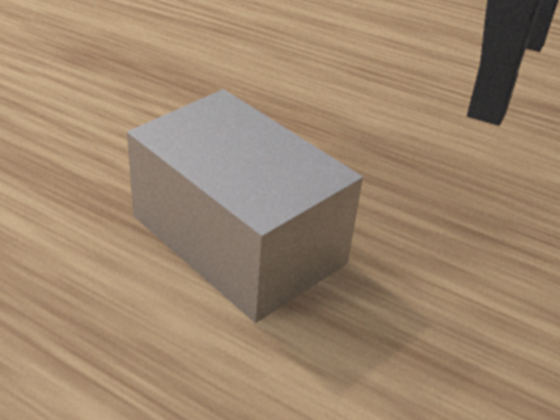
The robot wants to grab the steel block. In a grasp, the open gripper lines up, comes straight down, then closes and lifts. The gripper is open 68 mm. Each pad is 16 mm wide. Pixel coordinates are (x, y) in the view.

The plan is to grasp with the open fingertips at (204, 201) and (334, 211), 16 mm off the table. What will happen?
A finger hits the steel block on the way in.
